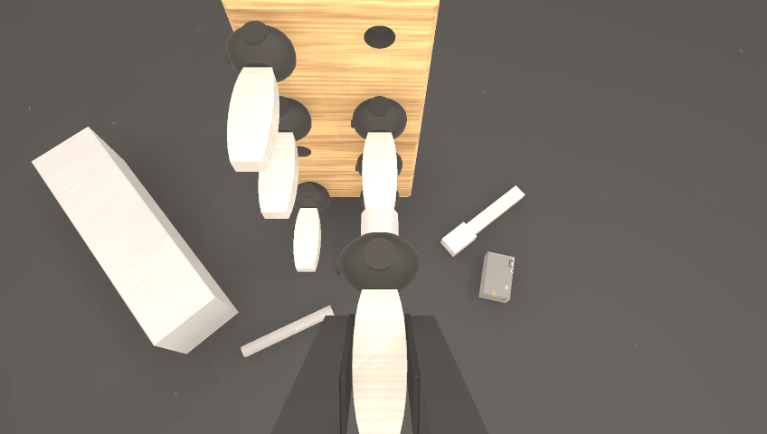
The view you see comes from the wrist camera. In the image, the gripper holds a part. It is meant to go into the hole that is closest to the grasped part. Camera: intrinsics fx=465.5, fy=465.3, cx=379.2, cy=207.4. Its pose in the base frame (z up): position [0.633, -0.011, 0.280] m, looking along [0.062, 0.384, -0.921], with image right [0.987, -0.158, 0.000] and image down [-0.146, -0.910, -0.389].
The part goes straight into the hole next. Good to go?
Yes. It's lined up and straight, so slide it straight in.

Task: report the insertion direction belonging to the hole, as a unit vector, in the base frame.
[0.16, 0.99, 0.00]

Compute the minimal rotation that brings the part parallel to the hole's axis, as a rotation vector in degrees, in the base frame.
[0, 0, 0]

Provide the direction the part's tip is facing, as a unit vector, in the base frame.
[0.16, 0.99, 0.00]

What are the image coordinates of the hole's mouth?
(379, 37)

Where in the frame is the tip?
(379, 213)

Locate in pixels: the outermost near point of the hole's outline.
(379, 25)

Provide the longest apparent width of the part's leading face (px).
35 px

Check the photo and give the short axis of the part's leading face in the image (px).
13 px

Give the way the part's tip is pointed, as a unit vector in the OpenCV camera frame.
[0.00, -0.92, 0.39]

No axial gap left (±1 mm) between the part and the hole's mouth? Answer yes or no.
no

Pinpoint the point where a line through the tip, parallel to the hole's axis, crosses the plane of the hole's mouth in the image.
(379, 37)
